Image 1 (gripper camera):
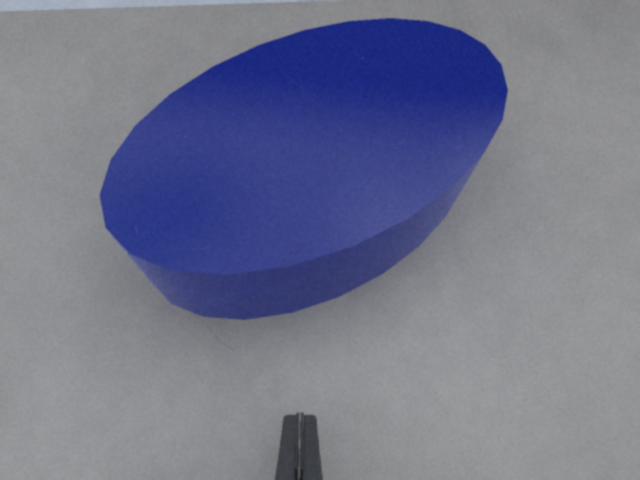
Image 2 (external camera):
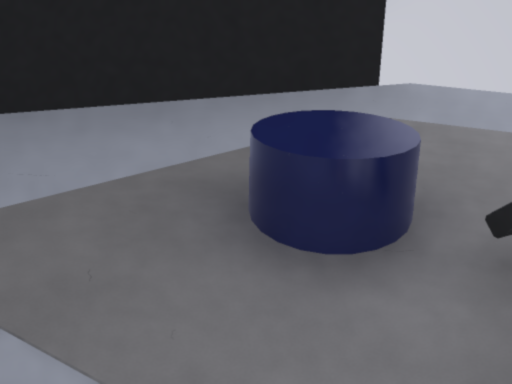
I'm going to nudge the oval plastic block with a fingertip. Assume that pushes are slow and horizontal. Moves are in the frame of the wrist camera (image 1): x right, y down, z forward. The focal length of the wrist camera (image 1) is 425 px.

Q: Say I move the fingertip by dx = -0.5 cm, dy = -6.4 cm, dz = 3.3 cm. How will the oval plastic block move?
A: It slides, and turns clockwise by about 10° (seen from above).

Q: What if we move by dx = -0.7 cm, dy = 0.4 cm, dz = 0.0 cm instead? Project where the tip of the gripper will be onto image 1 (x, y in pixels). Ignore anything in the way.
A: (276, 437)

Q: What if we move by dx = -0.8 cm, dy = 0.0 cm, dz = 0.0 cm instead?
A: (272, 423)
